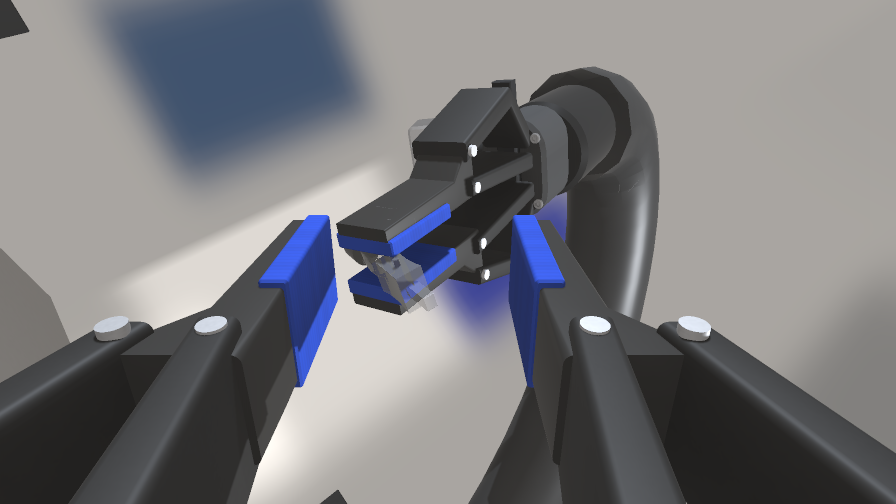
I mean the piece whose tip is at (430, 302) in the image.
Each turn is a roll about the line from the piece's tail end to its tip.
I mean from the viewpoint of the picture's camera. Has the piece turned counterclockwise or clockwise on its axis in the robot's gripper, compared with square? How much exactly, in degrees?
counterclockwise, 9°
